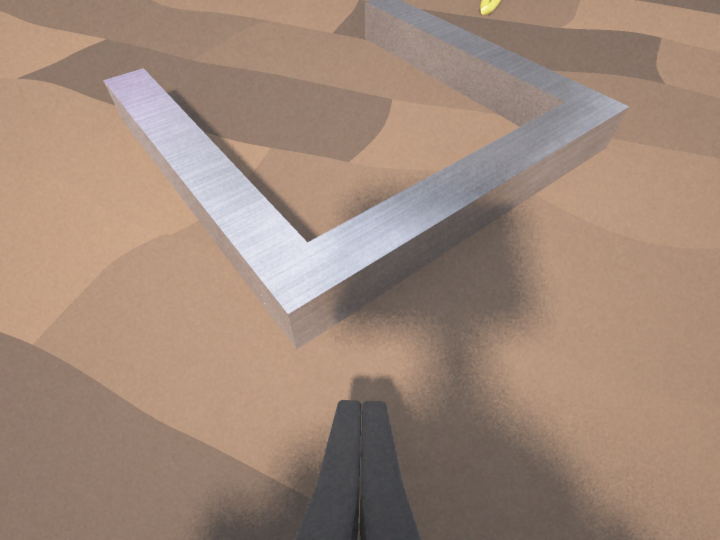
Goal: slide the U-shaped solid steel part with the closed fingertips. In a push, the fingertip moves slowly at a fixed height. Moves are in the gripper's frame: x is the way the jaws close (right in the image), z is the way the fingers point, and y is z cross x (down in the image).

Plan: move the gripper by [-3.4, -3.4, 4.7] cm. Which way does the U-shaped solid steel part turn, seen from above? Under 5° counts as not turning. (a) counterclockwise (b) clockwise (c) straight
b
